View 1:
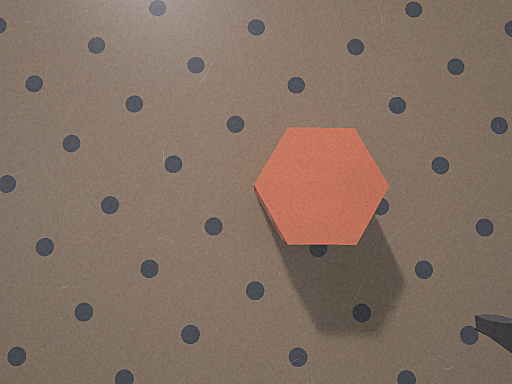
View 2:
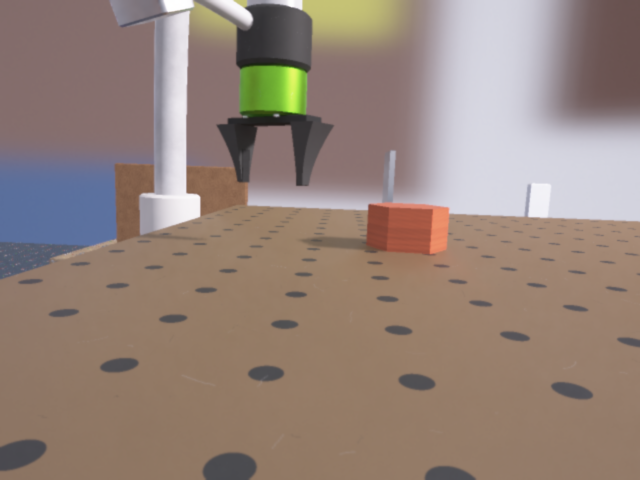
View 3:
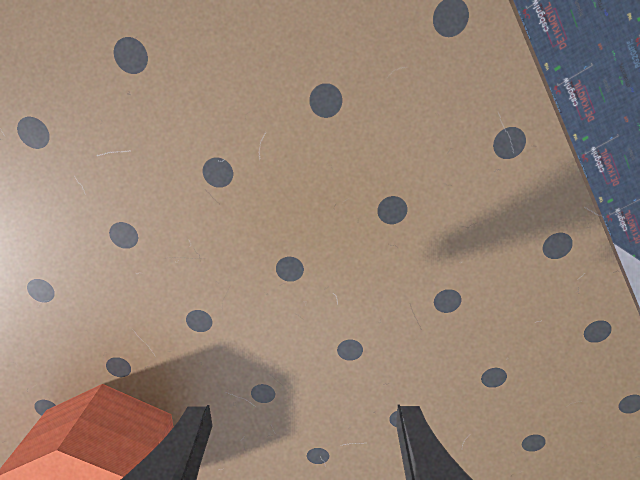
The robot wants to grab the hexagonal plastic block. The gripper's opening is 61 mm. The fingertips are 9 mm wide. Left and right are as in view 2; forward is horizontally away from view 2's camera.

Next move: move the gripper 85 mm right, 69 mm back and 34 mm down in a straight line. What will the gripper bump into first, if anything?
Nothing
